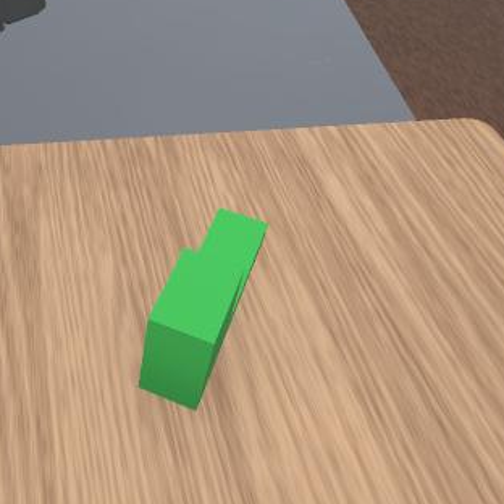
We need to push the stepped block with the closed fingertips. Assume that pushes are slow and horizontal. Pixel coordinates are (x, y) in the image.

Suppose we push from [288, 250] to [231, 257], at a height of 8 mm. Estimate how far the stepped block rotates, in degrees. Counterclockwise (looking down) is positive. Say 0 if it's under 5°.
21
